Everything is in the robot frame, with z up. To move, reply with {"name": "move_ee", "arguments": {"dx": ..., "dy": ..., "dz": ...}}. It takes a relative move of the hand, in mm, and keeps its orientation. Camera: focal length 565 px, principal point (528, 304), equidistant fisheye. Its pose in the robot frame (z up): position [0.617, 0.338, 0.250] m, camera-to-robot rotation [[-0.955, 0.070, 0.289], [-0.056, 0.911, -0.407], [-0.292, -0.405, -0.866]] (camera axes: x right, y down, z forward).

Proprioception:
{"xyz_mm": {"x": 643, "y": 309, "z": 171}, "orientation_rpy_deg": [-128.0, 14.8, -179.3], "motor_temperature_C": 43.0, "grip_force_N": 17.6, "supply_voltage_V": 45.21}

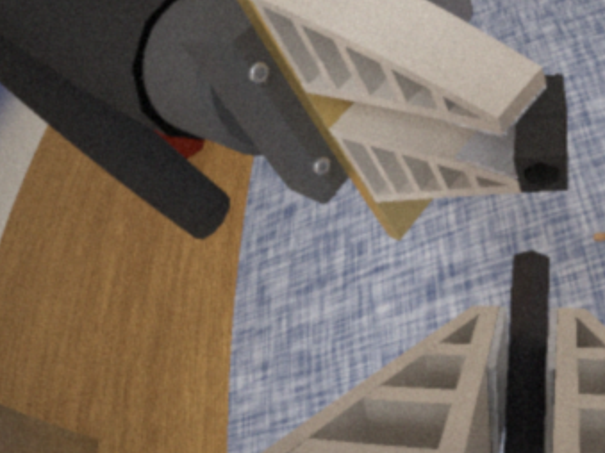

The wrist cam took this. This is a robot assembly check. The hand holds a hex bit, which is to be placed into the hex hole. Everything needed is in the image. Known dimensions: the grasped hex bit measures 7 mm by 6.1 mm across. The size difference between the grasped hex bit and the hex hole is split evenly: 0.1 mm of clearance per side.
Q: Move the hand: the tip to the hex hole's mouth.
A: {"name": "move_ee", "arguments": {"dx": -1, "dy": -17, "dz": 1}}
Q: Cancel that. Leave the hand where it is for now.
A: {"name": "move_ee", "arguments": {"dx": 0, "dy": 0, "dz": 0}}
